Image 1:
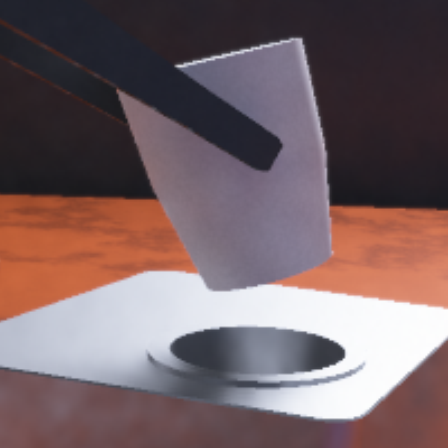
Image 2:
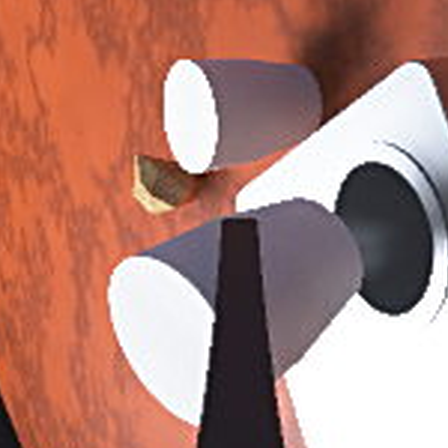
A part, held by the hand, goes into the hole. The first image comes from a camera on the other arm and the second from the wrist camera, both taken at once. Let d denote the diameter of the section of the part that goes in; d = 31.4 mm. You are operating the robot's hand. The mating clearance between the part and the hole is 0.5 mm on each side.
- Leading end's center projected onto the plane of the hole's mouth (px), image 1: [266, 346]
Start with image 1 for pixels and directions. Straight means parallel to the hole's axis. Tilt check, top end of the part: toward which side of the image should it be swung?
Right
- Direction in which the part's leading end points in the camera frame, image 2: [0.71, -0.38, 0.59]
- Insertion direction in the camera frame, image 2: [0.88, -0.16, 0.45]
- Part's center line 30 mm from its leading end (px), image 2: [207, 319]
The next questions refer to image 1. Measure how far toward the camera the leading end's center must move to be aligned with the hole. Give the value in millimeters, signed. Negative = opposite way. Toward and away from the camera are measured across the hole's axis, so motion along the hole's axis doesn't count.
+2
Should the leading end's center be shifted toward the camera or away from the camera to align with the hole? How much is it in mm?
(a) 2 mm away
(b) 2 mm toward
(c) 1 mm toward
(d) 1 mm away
b
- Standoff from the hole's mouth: 15 mm
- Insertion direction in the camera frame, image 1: [-0.09, 0.97, 0.23]
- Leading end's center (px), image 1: [269, 269]
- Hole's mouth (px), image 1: [259, 348]
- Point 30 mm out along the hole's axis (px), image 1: [266, 189]
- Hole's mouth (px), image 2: [379, 239]
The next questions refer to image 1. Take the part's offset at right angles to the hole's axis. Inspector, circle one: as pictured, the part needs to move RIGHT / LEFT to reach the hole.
Left
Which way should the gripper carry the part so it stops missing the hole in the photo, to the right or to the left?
It should carry it to the left.
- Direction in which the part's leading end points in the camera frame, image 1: [0.22, 0.94, 0.28]
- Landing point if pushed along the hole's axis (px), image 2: [373, 239]
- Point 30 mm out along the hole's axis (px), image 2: [254, 265]
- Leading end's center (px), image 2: [314, 252]
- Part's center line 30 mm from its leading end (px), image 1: [223, 110]
